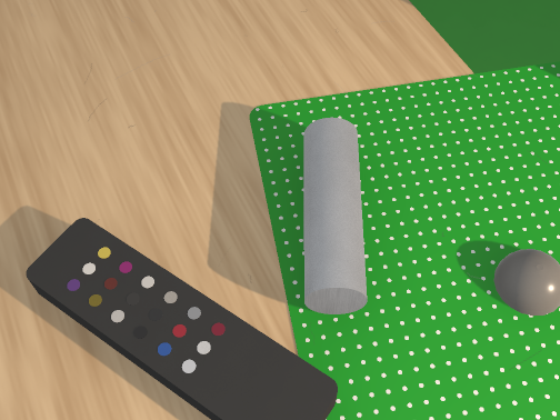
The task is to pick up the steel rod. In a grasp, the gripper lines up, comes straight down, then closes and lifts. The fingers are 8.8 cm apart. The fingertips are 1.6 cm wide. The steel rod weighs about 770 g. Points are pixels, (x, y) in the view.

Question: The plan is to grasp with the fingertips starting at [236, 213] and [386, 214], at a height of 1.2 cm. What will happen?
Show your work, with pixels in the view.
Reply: Way in: clear.
The fingers overlap it by 2.2 cm from their tips.
Width at the pads: 3.2 cm
Once gripped, the pads press on it head-on.
Weight: about 770 g
Center of mass: [332, 211], 0.1 cm horizontally from the middle of where it's gripped
The pads can hold that.
Answer: It's held firmly, and lifts cleanly.
